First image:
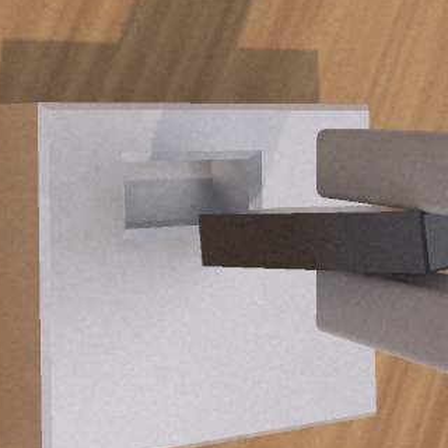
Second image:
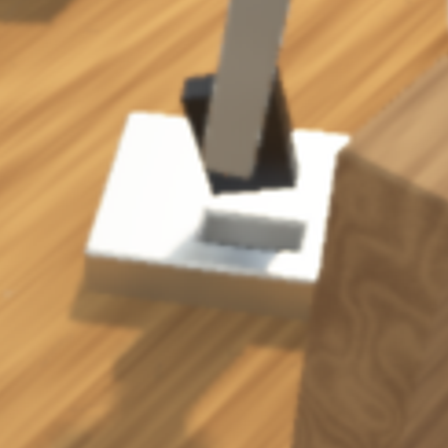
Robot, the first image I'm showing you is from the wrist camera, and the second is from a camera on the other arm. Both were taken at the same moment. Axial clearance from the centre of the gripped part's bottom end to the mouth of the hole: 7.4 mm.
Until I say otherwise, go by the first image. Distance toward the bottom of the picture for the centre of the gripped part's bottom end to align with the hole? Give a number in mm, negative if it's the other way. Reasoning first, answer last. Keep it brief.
Leading end at (240, 235), hole at (195, 193)
Gap along the axis ≈ 7.4 mm
Pushed straight in, it lands at (197, 229)
Its miss has a component of 35.5 px toward the bottom of the picture
Scale that way ≈ 7.98 px/mm
Offset = 35.5 / 7.98 = 4.4 mm
=> -4.4

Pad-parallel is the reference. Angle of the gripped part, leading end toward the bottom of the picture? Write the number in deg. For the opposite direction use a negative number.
6

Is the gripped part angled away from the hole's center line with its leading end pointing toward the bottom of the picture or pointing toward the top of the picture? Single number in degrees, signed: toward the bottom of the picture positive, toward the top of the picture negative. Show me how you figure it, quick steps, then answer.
Leading end at (240, 235)
20 mm back along its center line: (417, 236)
If it were straight, that would be at (388, 256)
The difference has a component of 22.9 px toward the top of the picture
At about 10.01 px/mm, that's 22.9 / 10.01 = 2.3 mm
Its back end leans asin(2.3 / 20) = 7° that way, so its leading end points toward the bottom of the picture
=> 7

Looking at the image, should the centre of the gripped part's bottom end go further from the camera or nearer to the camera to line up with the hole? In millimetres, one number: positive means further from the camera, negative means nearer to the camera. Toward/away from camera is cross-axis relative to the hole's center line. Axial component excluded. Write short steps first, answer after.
The first image: leading end at (240, 235), hole at (195, 193)
The second image: leading end at (256, 184), hole at (252, 230)
Let g be the gap along the axis, d the offset away from the first image's camera, and s the offset downward in the first image
s ≈ 4.4 mm
In the first image it looks 5.5 mm out along the axis: 0.65 g + 0.76 d - 0.02 s = 5.5
In the second image it looks 0.1 mm across the axis (right is positive): -0.97 d + 0.22 s = 0.1
Solving: g = 7.6 mm, d = 0.9 mm
=> -0.9

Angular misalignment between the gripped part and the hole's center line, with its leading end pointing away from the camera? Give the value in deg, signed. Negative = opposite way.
-15

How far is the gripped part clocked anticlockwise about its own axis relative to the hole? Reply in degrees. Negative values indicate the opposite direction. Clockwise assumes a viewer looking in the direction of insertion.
0
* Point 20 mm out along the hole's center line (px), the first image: (323, 204)
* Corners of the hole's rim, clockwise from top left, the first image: (129, 162), (254, 159), (256, 222), (131, 230)
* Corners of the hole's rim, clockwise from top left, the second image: (206, 210), (305, 222), (299, 251), (199, 238)
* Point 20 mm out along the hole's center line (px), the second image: (259, 145)
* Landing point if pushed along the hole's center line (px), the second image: (253, 214)
